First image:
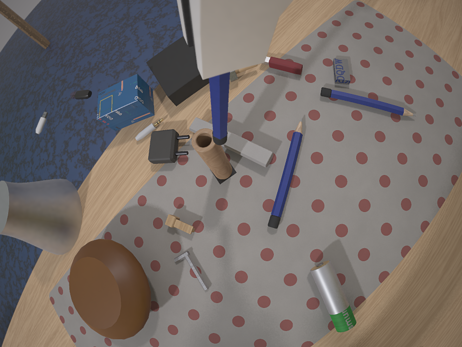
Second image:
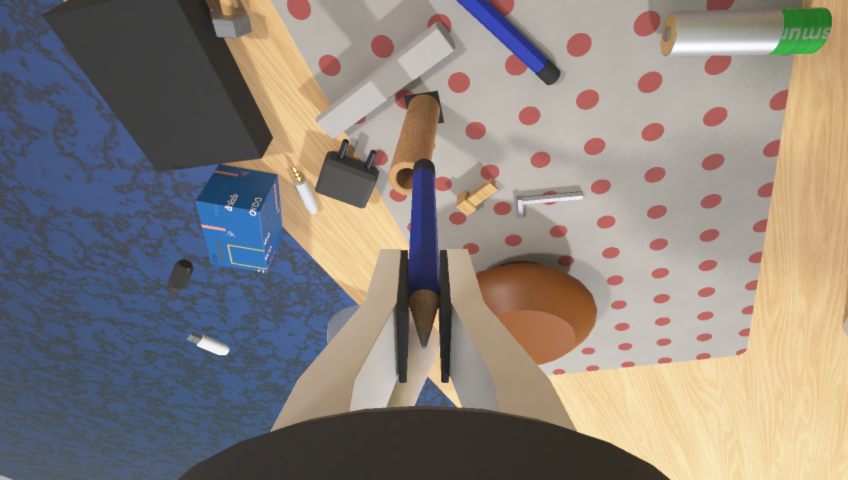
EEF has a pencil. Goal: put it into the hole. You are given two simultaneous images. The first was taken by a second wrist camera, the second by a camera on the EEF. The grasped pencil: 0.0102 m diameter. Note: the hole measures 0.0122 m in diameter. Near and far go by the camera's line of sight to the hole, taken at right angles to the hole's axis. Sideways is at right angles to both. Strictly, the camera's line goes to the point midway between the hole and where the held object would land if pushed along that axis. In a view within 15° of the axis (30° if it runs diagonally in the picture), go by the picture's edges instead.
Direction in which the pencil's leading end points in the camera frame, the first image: [-0.03, 0.24, 0.97]
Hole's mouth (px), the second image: (407, 179)
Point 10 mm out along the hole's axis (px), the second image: (405, 190)
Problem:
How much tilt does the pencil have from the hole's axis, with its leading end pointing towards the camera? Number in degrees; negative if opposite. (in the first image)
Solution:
-7
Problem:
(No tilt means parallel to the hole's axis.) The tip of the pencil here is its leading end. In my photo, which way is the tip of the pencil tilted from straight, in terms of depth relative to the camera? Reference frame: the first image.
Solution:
Away from the camera
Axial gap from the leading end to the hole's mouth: 7.9 mm
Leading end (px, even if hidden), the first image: (220, 139)
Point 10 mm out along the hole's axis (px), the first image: (200, 134)
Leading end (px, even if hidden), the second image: (424, 168)
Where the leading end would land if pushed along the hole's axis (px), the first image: (222, 143)
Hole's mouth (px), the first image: (203, 139)
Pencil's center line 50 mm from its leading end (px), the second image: (424, 219)
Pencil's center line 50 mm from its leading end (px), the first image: (219, 102)
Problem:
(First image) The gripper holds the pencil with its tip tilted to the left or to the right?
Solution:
The tip is tilted to the left.
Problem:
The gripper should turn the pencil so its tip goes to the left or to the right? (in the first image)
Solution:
So the tip goes to the right.
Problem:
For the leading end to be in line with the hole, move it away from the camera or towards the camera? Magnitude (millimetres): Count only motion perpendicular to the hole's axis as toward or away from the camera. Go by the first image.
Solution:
Away, 10.2 mm
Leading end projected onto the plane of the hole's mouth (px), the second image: (425, 159)
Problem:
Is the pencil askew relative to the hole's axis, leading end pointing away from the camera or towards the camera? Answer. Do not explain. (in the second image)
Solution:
Away
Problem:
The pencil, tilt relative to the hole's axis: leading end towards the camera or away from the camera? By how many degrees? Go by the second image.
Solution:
Away, 10 degrees
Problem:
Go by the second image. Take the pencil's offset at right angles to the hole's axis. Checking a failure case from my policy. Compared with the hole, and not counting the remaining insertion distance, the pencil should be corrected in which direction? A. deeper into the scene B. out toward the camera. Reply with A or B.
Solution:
A
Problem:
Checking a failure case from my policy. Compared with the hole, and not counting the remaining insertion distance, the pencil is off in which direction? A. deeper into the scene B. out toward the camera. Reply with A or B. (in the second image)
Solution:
B
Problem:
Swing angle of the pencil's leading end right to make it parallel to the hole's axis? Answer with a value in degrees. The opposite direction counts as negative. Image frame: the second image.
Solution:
+4
